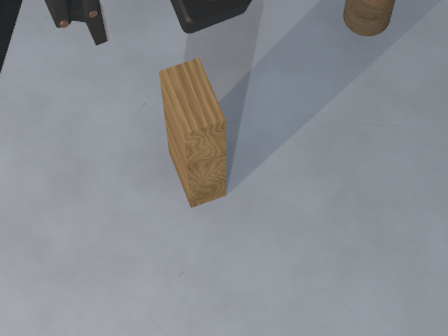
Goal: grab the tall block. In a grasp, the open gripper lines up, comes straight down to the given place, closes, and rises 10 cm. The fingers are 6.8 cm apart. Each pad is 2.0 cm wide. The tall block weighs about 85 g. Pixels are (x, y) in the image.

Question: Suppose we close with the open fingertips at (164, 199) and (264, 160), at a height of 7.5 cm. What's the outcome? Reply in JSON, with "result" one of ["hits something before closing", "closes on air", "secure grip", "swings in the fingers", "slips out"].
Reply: {"result": "closes on air"}
